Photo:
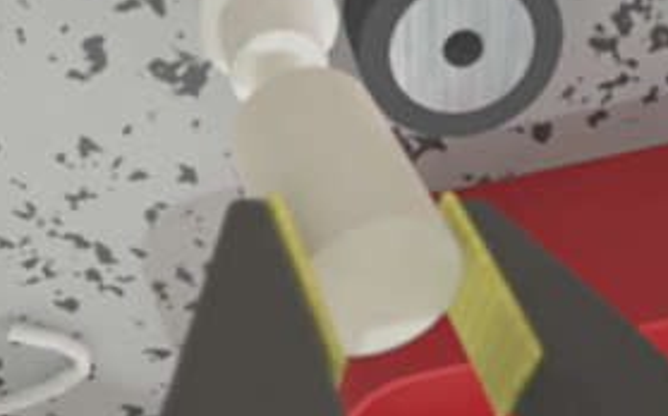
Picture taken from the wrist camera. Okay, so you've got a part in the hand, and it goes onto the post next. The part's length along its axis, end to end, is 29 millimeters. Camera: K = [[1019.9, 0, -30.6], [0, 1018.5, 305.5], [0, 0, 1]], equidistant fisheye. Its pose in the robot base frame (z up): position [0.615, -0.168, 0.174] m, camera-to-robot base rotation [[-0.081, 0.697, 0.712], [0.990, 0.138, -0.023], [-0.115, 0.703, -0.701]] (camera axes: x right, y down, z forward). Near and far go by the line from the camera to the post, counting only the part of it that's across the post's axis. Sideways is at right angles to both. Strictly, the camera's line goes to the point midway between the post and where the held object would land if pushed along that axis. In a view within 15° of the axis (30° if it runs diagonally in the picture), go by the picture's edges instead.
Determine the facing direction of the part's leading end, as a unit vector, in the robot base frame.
[0.04, -0.14, -0.99]
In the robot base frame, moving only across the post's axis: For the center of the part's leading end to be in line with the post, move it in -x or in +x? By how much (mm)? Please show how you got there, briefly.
Move right ≈ -1.1 mm, along [-0.45, 0.89, 0.00]
Move away from the camera ≈ 2.5 mm, along [0.89, 0.45, 0.00]
x: -1.1 × -0.45 + 2.5 × 0.89 = 2.7 mm
Answer: 2.7 mm +x
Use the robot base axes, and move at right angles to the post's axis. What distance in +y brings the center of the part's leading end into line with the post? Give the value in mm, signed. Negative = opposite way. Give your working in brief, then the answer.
Move right ≈ -1.1 mm, along [-0.45, 0.89, 0.00]
Move away from the camera ≈ 2.5 mm, along [0.89, 0.45, 0.00]
y: -1.1 × 0.89 + 2.5 × 0.45 = 0.1 mm
Answer: 0.1
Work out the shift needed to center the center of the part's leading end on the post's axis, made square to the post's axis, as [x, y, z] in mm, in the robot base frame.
[2.7, 0.1, 0.0]
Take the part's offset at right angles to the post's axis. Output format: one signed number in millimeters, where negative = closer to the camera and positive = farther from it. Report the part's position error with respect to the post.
-2.5
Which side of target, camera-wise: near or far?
Near.
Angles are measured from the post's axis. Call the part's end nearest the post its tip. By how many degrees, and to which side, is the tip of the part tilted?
8° to the left
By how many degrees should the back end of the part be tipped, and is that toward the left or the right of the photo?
8°, toward the left.
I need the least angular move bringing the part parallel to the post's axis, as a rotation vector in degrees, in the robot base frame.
[8, 2, 0]
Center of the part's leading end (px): (302, 131)
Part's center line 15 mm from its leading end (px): (338, 205)
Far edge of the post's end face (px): (292, 124)
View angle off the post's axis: 35 degrees
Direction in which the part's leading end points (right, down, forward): [-0.03, -0.69, 0.72]
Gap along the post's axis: 8.7 mm
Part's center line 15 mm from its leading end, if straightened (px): (319, 207)
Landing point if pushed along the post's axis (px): (293, 93)
